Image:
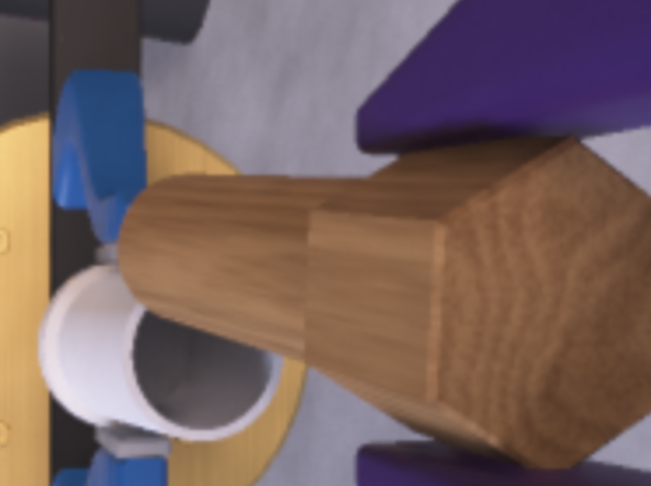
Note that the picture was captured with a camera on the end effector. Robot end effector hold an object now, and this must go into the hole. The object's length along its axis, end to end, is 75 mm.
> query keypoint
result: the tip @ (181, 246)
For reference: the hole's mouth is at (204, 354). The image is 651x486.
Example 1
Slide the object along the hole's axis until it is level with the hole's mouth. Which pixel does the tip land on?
(178, 246)
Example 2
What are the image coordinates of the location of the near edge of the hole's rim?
(131, 354)
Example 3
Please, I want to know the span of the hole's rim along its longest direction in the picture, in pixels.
153
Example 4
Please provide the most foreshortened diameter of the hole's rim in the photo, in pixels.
141
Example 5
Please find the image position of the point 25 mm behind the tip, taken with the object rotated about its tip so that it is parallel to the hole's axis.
(265, 237)
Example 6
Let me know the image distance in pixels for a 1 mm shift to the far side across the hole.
7.5
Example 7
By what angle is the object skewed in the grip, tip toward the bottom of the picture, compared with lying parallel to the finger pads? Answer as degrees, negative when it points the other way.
-6
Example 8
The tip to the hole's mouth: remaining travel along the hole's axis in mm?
1.1 mm
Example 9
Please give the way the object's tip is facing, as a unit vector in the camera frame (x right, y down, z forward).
[-0.34, -0.10, 0.94]
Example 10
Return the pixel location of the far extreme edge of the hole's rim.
(274, 353)
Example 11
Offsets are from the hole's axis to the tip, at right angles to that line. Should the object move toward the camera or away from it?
away
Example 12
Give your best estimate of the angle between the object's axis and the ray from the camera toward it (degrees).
21
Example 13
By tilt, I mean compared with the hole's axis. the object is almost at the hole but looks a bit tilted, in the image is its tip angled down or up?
its tip is angled up.
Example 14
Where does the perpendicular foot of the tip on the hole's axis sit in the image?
(207, 354)
